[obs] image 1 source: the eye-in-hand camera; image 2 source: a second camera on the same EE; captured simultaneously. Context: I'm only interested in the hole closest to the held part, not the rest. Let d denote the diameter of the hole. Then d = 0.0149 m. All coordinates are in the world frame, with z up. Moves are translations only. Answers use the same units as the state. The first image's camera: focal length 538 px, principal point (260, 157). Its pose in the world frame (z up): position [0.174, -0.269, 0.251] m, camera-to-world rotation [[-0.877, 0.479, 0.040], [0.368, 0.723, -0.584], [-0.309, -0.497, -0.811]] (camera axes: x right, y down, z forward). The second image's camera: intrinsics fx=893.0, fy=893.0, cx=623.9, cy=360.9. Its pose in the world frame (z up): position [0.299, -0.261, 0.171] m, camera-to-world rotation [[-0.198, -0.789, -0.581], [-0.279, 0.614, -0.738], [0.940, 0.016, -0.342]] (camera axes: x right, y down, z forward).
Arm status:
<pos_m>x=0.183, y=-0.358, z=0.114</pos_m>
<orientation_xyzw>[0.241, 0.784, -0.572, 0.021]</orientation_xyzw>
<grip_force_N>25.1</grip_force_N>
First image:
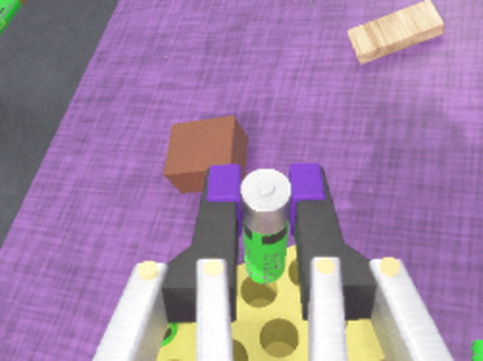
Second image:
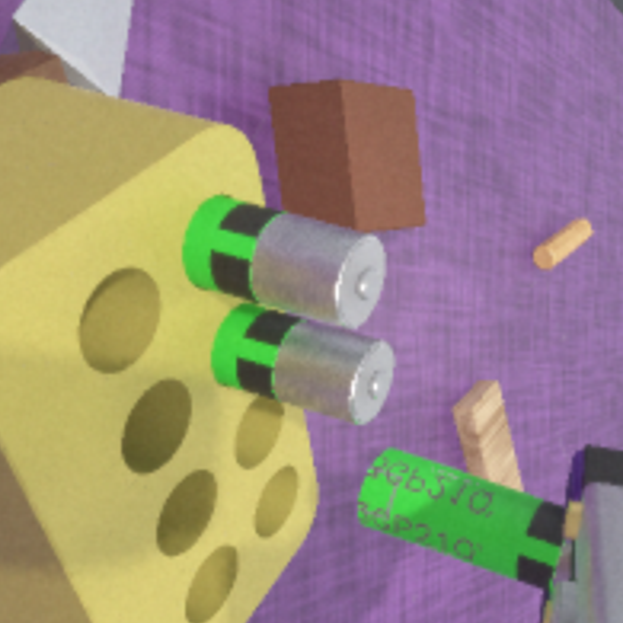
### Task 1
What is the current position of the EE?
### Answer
x=0.183, y=-0.358, z=0.114

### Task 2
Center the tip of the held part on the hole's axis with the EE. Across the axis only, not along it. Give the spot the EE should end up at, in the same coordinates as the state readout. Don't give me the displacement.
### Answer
x=0.185, y=-0.361, z=0.115

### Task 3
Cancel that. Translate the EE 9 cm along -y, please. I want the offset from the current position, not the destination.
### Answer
x=0.000, y=-0.090, z=0.000
